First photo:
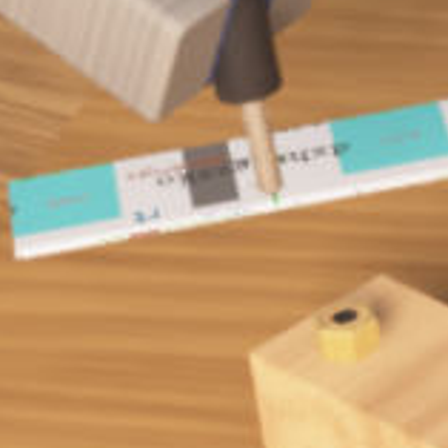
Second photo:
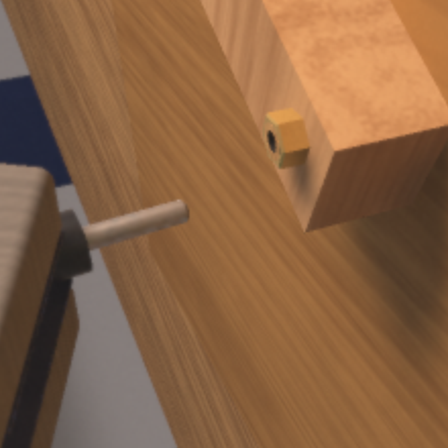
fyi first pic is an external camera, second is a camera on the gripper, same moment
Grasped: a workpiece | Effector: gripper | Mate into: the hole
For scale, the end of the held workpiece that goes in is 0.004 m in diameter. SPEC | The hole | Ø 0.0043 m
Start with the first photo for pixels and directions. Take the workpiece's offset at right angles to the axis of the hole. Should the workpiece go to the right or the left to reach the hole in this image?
The right
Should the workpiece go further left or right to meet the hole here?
right
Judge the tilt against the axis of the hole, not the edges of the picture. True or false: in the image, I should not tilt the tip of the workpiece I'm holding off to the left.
False
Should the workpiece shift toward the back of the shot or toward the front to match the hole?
Toward the front
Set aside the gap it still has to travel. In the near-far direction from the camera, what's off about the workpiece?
It's too far from the camera.
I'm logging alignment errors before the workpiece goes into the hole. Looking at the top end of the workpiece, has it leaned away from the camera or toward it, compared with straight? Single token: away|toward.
away
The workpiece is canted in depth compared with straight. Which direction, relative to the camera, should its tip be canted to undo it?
Away from the camera
